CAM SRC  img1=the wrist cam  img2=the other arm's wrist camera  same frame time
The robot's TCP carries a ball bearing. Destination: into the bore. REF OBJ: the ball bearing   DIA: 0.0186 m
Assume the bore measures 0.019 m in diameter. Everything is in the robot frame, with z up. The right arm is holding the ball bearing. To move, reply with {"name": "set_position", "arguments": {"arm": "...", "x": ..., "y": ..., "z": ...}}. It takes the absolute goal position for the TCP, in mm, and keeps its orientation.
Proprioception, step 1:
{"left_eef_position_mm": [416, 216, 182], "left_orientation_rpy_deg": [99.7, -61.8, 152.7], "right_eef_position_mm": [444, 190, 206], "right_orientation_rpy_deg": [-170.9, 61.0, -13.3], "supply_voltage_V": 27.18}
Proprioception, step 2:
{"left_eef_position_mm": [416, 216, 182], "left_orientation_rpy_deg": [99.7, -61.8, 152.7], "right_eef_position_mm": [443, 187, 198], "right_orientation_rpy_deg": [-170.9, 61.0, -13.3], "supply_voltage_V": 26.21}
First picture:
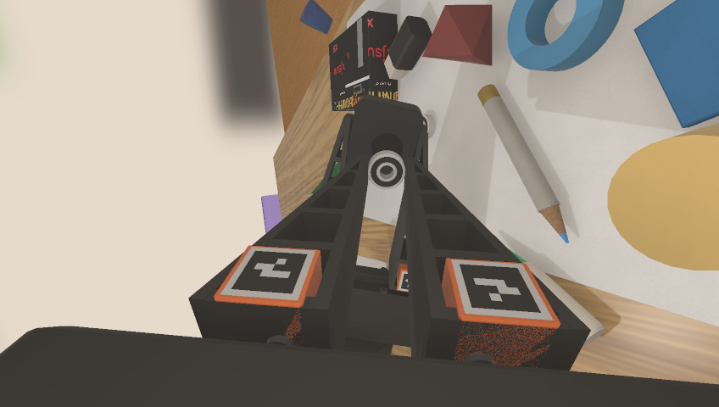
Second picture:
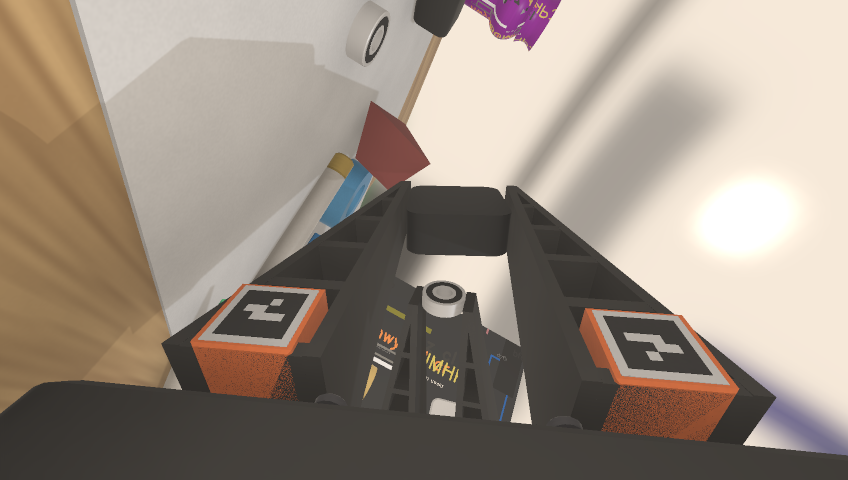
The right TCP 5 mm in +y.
{"name": "set_position", "arguments": {"arm": "right", "x": 443, "y": 192, "z": 198}}

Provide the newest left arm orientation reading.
[99.7, -61.8, 152.7]
